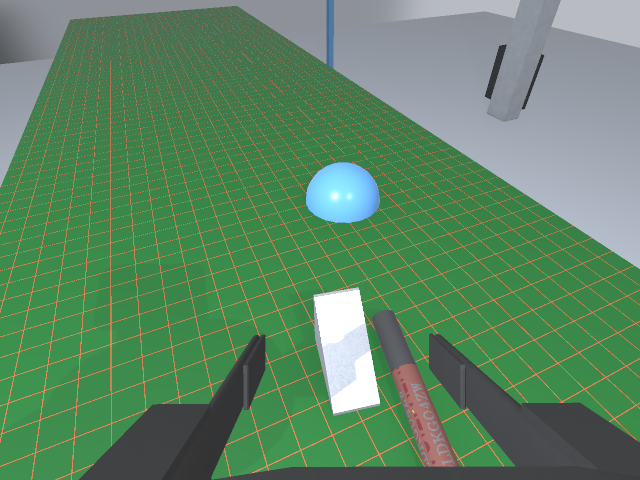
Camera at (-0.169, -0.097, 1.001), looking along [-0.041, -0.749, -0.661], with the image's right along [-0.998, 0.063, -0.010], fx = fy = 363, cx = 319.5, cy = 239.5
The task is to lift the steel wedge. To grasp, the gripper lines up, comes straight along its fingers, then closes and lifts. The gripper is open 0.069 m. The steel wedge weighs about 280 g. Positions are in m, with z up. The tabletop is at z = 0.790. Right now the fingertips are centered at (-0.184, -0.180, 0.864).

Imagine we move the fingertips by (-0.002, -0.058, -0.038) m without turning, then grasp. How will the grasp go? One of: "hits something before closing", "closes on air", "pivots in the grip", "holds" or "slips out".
holds

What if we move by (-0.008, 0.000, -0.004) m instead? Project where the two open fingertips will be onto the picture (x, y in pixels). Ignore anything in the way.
(284, 355) and (444, 355)

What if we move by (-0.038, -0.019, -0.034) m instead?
(345, 350) and (476, 350)

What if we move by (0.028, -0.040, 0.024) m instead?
(203, 249) and (352, 248)

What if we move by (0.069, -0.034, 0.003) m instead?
(123, 294) and (266, 293)
